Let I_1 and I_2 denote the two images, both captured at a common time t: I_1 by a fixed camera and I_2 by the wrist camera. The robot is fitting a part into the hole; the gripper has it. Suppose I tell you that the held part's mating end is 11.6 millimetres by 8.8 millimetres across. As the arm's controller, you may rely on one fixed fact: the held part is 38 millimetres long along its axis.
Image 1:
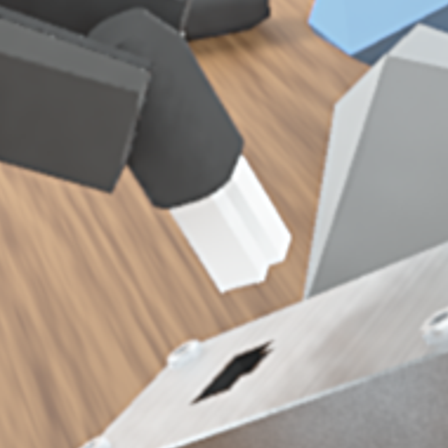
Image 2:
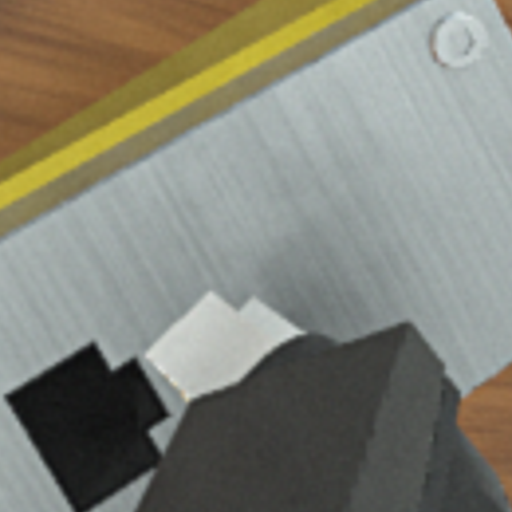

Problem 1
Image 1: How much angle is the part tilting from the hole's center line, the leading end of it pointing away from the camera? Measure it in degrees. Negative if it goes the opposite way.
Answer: 18

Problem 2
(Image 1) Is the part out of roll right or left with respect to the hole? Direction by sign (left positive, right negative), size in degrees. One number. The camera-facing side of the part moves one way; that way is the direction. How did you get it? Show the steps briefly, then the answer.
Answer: Across its leading end, its midline runs from [224, 266] to [280, 251]
Matched to the hole, that would run from [226, 263] to [279, 255]
So it's rolled about 9° right
=> -9

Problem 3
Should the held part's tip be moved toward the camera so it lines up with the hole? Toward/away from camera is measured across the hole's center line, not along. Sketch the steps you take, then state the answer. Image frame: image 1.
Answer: Image 1: leading end at [252, 259], hole at [232, 372]
Image 2: leading end at [217, 365], hole at [86, 428]
Let g be the gap along the axis, d the offset away from image 1's camera, and s the offset to the right in image 1
s ≈ 11.0 mm
In image 1 it looks 11.1 mm out along the axis: 0.97 g + 0.24 d - 0.01 s = 11.1
In image 2 it looks 10.0 mm across the axis (right is positive): -0.95 d + 0.32 s = 10.0
Solving: g = 13.2 mm, d = -6.8 mm
=> no

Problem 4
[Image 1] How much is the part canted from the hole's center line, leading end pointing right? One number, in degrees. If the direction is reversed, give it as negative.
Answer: -1

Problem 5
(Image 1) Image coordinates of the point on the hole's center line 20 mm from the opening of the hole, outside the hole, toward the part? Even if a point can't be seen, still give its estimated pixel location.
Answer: [153, 256]

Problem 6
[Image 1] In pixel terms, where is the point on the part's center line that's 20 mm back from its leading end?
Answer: [181, 145]

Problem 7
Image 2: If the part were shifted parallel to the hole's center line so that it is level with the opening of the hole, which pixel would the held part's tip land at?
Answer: [205, 322]

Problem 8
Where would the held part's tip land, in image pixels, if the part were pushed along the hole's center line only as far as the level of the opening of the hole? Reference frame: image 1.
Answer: [304, 338]

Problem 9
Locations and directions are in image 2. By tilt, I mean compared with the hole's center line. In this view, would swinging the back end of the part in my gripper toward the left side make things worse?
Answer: No
